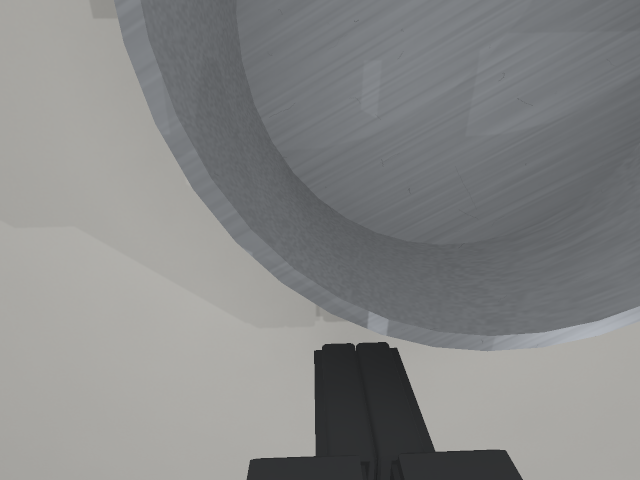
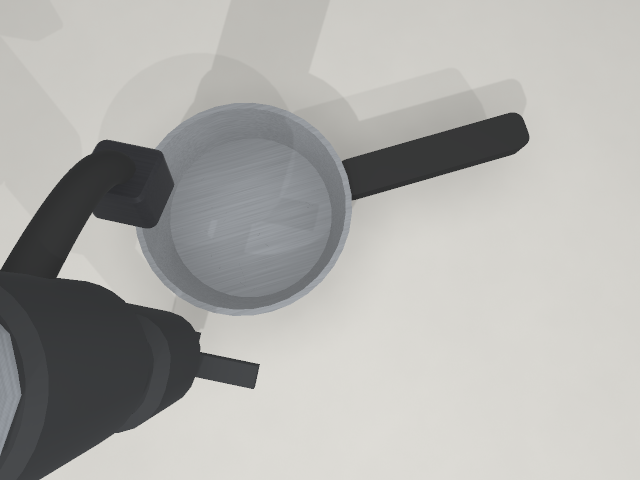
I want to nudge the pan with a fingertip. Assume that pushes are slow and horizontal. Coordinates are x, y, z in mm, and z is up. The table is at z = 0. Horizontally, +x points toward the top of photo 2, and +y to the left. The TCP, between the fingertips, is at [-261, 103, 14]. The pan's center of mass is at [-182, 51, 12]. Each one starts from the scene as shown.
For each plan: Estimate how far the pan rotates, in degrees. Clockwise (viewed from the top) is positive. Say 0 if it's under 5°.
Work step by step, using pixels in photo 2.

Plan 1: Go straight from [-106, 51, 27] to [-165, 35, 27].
Center of mass: [265, 208]
Path: [264, 79] to [289, 174]
Looking along the push, its line passes 19 mm left of the center of mass.
Pushing on the left turns it clockwise.
Answer: 14

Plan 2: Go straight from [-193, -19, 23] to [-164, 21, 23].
Center of mass: [265, 208]
Path: [382, 223] to [314, 175]
Looking along the push, its line passes 32 mm right of the center of mass.
Pushing on the right turns it counterclockwise.
Answer: -19

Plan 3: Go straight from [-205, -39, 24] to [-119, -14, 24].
Center of mass: [265, 208]
Path: [417, 243] to [371, 101]
Looking along the push, its line passes 80 mm right of the center of mass.
Pushing on the right turns it counterclockwise.
Answer: -38

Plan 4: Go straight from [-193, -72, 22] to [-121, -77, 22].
Center of mass: [265, 208]
Path: [472, 223] to [474, 106]
Looking along the push, its line passes 124 mm right of the center of mass.
Pushing on the right turns it counterclockwise.
Answer: -19
